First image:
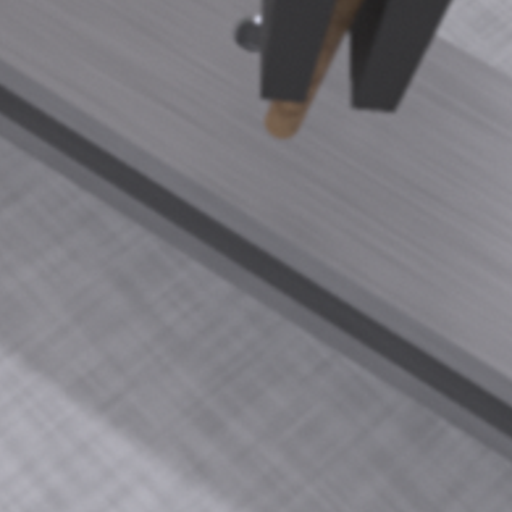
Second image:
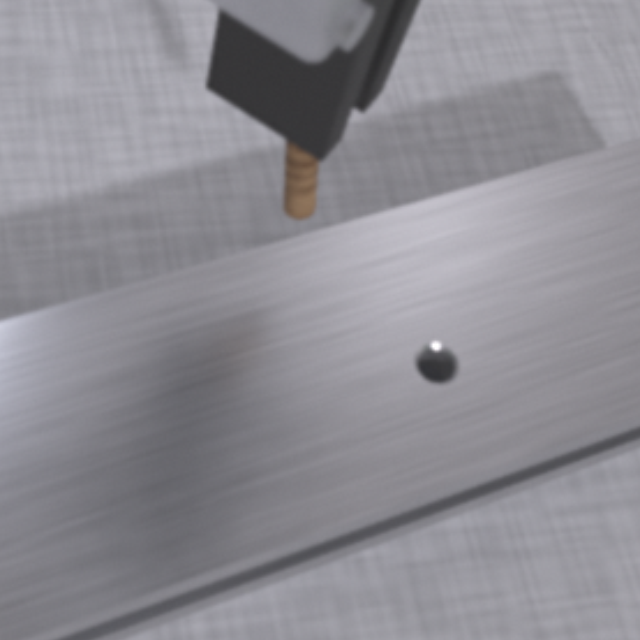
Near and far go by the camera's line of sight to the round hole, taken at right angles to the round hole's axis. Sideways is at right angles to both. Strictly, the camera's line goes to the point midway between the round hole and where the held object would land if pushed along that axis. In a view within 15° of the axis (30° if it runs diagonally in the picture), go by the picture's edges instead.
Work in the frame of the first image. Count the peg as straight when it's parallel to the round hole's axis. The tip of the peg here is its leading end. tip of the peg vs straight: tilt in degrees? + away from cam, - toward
+10°
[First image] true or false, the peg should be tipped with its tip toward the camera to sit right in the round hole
true
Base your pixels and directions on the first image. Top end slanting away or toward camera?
toward
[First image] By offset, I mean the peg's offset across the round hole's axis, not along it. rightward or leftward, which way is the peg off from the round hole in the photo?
rightward
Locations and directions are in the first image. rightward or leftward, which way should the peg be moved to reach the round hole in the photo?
leftward
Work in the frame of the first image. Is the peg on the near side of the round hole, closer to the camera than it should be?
Yes
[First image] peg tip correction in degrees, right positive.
4
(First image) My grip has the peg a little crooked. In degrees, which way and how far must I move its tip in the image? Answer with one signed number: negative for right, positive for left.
-4°
